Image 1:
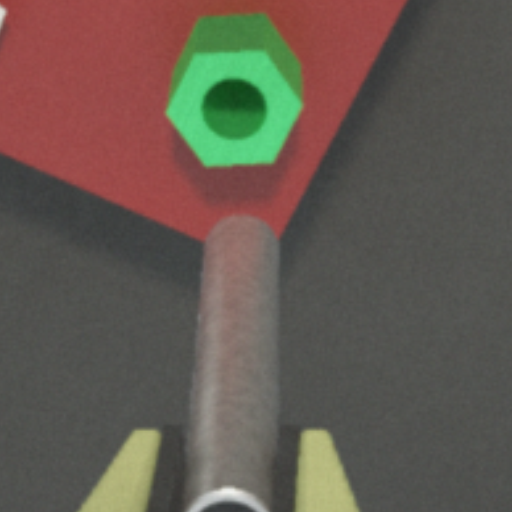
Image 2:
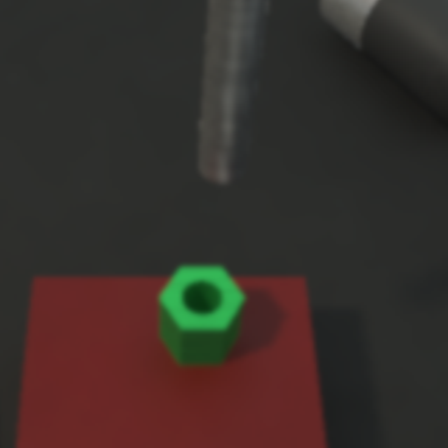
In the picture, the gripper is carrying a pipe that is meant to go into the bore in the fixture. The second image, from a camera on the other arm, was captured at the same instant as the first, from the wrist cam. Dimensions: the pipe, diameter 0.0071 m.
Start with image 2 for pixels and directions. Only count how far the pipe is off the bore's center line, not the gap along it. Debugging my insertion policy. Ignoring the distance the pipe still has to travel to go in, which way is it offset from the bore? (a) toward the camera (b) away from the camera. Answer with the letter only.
b
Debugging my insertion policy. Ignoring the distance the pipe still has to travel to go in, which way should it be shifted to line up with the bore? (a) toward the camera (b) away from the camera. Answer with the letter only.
a
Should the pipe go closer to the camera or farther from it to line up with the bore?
Closer
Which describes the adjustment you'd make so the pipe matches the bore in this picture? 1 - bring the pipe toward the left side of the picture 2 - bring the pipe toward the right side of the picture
1
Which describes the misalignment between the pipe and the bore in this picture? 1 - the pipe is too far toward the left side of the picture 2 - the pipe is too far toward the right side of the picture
2
